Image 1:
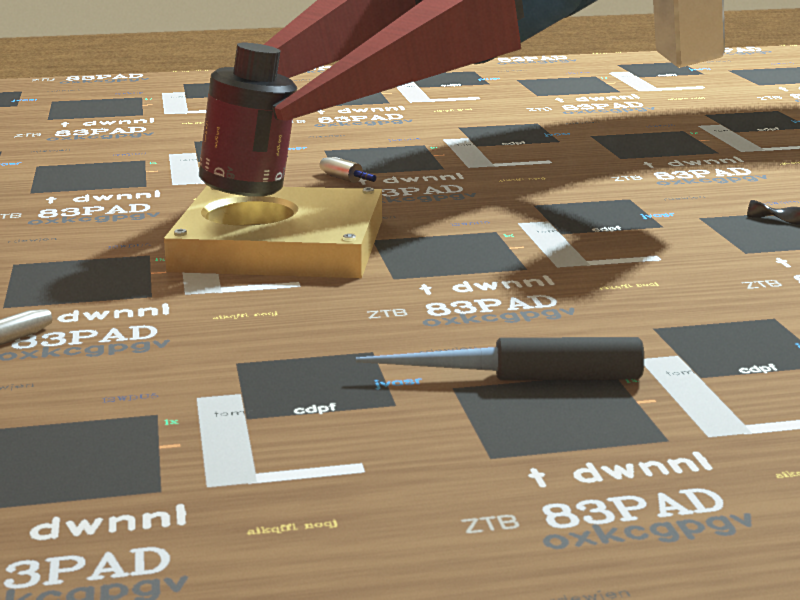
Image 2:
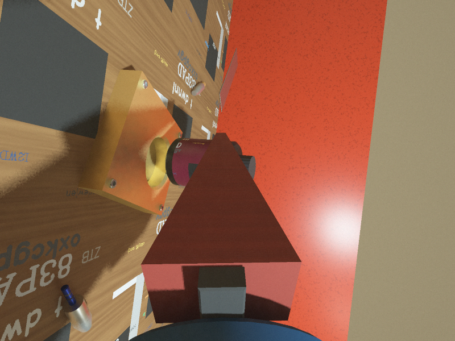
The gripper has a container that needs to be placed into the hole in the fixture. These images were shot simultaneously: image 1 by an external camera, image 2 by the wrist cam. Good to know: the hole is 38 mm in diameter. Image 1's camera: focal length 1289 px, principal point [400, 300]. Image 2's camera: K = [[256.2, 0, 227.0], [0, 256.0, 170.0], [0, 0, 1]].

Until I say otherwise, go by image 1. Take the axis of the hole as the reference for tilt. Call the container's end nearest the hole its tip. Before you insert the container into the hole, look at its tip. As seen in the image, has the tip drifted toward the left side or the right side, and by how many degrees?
The left side, 10 degrees
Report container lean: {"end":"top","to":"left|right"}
{"end":"top","to":"right"}
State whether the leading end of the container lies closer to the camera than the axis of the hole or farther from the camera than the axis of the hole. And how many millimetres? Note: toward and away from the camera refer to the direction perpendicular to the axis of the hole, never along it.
Closer, 3 mm
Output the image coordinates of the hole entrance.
[249, 210]
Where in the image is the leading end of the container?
[240, 184]
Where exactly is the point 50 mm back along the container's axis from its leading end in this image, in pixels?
[255, 69]
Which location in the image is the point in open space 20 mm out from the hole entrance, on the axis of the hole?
[247, 165]
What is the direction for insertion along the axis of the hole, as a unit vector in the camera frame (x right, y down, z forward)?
[0.00, 0.93, 0.37]
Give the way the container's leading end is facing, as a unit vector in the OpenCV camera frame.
[-0.17, 0.92, 0.34]
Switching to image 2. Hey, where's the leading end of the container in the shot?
[177, 161]
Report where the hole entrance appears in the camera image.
[159, 162]
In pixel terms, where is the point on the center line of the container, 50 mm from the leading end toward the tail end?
[239, 167]
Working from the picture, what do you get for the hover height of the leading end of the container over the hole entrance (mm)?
13 mm
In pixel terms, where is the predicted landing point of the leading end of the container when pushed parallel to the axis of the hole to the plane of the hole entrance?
[162, 159]
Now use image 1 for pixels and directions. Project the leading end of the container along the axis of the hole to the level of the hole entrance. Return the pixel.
[241, 212]
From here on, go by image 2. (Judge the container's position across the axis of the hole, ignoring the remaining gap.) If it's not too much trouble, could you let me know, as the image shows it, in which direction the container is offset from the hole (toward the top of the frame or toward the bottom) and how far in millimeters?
Toward the top of the frame, 2 mm
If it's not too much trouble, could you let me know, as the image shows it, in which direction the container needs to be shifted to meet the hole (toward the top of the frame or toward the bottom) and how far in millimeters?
Toward the bottom of the frame, 2 mm
